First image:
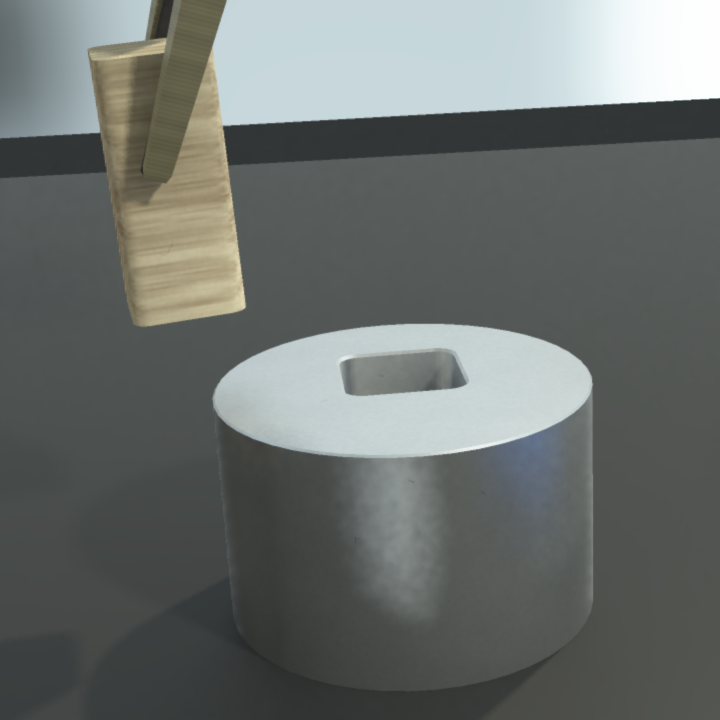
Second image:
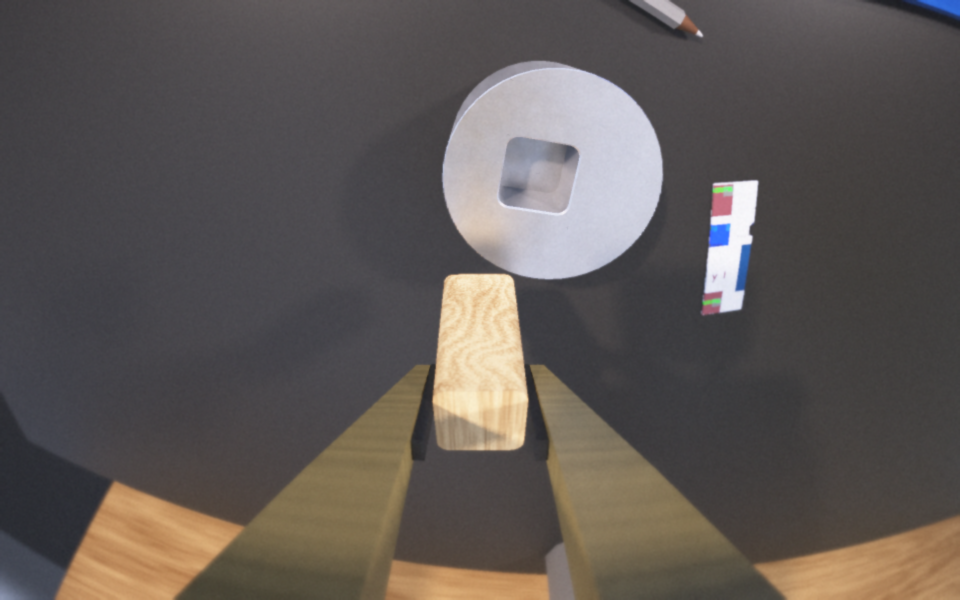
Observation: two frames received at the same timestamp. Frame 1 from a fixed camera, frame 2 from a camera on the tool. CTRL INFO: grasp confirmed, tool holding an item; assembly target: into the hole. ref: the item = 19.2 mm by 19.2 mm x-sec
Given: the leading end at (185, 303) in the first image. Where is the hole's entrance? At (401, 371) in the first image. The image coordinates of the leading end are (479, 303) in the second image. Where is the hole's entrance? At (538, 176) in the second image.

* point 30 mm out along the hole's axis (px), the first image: (392, 198)
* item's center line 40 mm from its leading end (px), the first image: (152, 72)
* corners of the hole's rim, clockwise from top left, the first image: (337, 356), (451, 347), (469, 386), (346, 396)
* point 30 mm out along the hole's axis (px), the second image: (554, 216)
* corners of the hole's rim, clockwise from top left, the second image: (508, 135), (582, 148), (566, 215), (496, 204)
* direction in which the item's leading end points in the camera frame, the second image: [-0.01, -0.57, 0.82]
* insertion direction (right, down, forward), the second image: [0.00, -0.53, 0.85]
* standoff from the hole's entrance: 11.6 mm
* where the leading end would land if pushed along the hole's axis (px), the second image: (479, 283)
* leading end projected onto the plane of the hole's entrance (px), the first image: (191, 366)
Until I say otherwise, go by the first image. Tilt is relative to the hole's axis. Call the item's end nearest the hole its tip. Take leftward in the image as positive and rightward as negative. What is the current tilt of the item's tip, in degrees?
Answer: -2°
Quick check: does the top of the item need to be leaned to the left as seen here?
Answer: No.
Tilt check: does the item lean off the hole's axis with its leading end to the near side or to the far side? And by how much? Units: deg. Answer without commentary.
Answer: far side, 1°
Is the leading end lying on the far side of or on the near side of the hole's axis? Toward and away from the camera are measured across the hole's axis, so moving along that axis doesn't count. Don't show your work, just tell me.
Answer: far side
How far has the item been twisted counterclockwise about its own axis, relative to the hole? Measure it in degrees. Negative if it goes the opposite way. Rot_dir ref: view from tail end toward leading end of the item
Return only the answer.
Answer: 8
